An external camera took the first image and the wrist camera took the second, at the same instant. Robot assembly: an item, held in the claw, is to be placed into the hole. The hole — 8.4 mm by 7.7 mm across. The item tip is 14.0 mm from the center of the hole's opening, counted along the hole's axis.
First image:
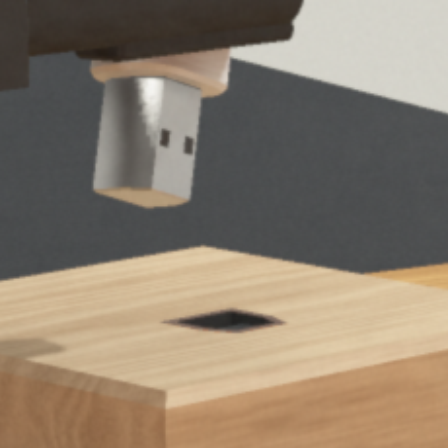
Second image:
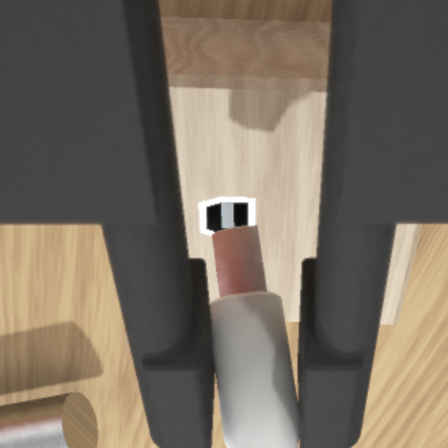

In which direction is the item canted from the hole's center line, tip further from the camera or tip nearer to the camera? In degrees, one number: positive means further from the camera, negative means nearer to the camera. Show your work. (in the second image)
If it were straight, the item would be seen about 47° from end-on
It's seen about 65° from end-on
Its back end leans 65 - 47 = 18° further from the camera, so its tip points nearer to the camera
Answer: -18
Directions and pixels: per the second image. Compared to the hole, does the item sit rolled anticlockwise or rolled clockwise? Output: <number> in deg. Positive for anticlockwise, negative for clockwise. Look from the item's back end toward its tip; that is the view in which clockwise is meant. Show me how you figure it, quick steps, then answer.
Across its tip, its midline runs from [212, 240] to [257, 234]
Matched to the hole, that would run from [212, 239] to [257, 234]
So it's rolled about 1° anticlockwise
Answer: 1
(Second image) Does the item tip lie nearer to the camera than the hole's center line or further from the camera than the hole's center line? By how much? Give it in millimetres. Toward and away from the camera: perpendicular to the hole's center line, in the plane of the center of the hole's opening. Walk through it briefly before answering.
The second image: tip at [234, 237], hole at [227, 218]
The first image: tip at [145, 198], hole at [229, 321]
Let g be the gap along the axis, d the offset away from the second image's camera, and s the offset to the right in the second image
s ≈ 1.5 mm
In the second image it looks 2.9 mm out along the axis: 0.71 g + 0.7 d = 2.9
In the first image it looks 12.7 mm out along the axis: 0.98 g + 0.13 d + 0.15 s = 12.7
Solving: g = 14.1 mm, d = -10.1 mm
Answer: nearer, 10.1 mm
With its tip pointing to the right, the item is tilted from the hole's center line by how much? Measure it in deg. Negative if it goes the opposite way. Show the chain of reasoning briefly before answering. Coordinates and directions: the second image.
Tip at [234, 237]
30 mm back along its center line: [260, 417]
If it were straight, that would be at [224, 393]
The difference has a component of 38.5 px to the right
At about 6.87 px/mm, that's 38.5 / 6.87 = 5.6 mm
Its back end leans asin(5.6 / 30) = 11° that way, so its tip points to the left
Answer: -11
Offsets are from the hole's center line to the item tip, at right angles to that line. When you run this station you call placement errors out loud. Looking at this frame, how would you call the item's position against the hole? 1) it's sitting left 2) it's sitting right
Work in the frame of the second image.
2
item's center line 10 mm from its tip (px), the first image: [155, 103]
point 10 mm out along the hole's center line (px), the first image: [229, 227]
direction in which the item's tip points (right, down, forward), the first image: [-0.11, 0.97, -0.19]
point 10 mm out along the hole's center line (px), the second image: [224, 260]
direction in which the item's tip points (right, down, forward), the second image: [-0.14, -0.95, 0.28]
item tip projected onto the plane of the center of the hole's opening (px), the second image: [238, 177]
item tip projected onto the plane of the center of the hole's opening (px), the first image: [145, 332]
